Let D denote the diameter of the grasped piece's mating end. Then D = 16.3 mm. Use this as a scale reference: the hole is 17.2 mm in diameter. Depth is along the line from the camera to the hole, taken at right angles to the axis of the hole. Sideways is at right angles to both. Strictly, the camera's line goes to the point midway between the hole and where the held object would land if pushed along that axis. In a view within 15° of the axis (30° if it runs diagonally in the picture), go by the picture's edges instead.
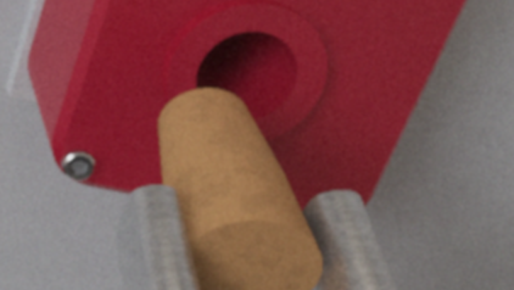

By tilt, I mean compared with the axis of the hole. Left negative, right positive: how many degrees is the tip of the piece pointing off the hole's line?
11°
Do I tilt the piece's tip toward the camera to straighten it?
No.
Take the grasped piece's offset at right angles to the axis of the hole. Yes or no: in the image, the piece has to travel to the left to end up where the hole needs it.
No
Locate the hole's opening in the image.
(246, 77)
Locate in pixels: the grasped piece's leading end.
(203, 123)
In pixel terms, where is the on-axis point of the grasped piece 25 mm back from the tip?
(240, 243)
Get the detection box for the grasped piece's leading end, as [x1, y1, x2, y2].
[158, 88, 249, 156]
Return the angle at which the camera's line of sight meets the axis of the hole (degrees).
33°
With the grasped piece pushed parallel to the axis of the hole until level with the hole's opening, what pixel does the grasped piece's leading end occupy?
(173, 79)
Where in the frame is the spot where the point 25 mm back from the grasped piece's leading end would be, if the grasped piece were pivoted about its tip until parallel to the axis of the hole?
(265, 216)
